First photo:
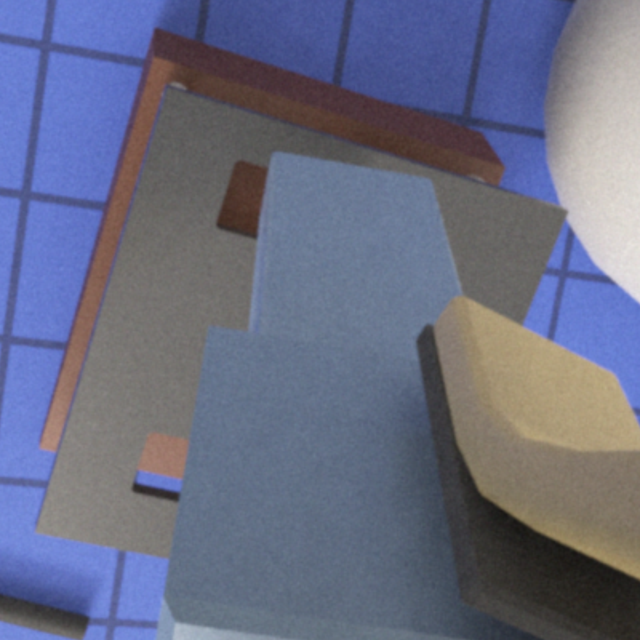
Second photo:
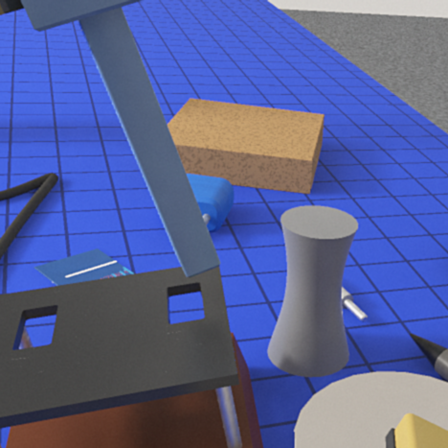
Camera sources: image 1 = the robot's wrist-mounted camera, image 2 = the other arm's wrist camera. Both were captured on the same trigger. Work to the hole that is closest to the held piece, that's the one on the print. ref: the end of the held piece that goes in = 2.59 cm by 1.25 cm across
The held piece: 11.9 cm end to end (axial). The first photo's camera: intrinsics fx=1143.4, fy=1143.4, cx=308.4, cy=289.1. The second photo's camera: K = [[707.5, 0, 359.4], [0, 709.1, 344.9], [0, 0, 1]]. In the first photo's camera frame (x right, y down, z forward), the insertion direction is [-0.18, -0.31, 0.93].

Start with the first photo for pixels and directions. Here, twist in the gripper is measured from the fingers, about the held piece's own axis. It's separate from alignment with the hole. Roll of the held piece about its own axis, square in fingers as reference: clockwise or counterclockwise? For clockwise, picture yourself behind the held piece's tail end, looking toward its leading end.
counterclockwise
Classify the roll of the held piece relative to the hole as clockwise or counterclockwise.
counterclockwise
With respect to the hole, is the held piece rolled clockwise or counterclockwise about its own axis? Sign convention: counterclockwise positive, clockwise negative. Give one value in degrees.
8.8
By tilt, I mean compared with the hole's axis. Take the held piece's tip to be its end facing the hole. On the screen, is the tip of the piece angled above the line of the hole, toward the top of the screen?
Yes
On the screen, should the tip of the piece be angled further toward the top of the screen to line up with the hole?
No
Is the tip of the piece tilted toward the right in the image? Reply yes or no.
yes
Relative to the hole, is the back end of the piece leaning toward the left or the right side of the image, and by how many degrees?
Toward the left side, 10.2 degrees
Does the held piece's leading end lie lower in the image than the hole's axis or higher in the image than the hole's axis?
higher
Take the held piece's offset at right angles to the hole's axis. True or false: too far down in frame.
False
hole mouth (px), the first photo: [295, 213]
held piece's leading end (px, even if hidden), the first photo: [345, 199]
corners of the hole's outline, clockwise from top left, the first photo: [236, 158], [375, 200], [352, 266], [214, 227]
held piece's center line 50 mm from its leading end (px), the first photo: [357, 350]
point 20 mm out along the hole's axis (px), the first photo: [317, 245]
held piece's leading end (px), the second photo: [198, 261]
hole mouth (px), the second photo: [185, 302]
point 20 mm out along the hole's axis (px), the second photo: [174, 254]
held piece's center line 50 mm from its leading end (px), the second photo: [142, 121]
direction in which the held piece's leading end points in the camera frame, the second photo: [0.24, 0.83, 0.51]
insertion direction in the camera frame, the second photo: [0.04, 0.80, 0.59]
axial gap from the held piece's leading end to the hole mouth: 17.4 mm
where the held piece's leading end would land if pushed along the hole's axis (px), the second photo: [207, 302]
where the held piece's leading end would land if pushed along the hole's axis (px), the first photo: [324, 175]
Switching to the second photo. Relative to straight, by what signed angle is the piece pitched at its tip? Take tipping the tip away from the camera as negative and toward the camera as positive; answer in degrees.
+8.0°
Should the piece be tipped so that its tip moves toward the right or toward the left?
Its tip should move toward the left.
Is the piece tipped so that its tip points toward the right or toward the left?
Its tip points toward the right.
